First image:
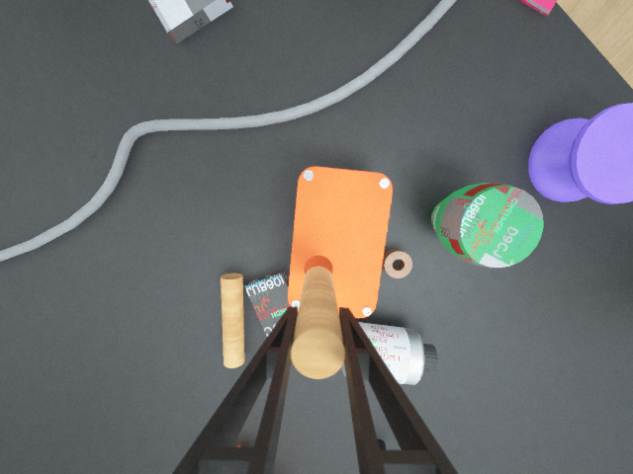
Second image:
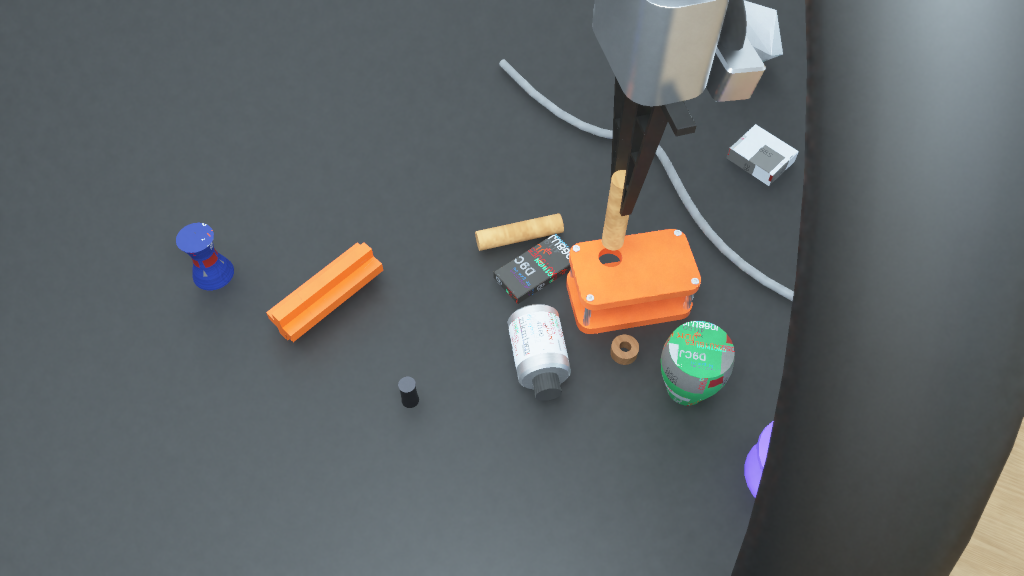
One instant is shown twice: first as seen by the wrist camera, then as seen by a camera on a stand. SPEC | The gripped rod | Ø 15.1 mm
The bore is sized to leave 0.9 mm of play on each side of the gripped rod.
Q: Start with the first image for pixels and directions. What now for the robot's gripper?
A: It's lined up and straight, so slide it straight in.
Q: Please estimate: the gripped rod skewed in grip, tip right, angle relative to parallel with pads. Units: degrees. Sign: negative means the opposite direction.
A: 0
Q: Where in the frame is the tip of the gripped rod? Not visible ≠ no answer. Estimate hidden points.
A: [318, 280]
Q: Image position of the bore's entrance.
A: [318, 269]
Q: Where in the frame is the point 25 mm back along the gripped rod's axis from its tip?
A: [318, 298]
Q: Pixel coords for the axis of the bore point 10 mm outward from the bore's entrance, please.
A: [318, 274]
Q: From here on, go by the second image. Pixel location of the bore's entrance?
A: [610, 257]
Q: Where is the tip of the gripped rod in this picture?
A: [612, 241]
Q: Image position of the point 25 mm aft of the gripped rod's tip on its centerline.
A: [616, 219]
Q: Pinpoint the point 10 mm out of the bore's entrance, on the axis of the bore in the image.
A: [611, 249]
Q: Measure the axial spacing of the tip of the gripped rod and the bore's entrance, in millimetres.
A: 19
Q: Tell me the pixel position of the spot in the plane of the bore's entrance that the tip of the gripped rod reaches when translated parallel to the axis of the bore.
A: [609, 257]
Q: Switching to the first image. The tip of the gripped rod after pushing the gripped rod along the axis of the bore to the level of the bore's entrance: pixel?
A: [318, 270]
